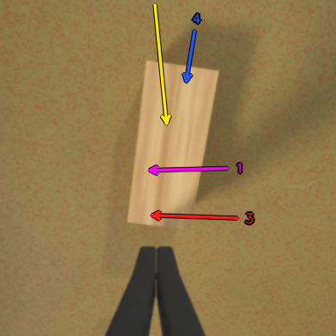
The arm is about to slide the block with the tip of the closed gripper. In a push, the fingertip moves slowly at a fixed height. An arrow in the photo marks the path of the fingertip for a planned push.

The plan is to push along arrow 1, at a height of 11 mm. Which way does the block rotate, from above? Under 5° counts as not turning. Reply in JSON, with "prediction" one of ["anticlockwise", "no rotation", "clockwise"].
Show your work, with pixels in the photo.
The push goes from [227, 168] to [150, 170].
In the photo, it goes mostly left.
The center of mass is at [168, 148].
The push's line passes below the center of mass.
Pushing left, below the center of mass, turns it clockwise.
Answer: {"prediction": "clockwise"}
